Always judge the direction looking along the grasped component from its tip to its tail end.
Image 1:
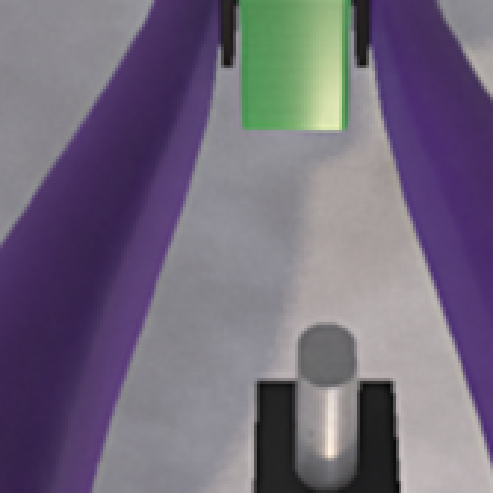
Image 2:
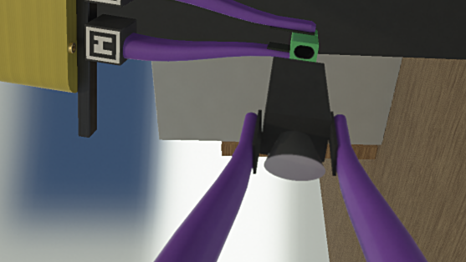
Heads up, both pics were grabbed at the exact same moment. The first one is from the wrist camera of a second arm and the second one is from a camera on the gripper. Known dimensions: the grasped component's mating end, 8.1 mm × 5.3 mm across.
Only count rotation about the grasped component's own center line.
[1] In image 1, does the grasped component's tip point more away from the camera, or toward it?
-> Toward
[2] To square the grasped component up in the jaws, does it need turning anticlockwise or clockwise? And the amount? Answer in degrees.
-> 7° clockwise
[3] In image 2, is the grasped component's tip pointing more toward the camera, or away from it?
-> Away
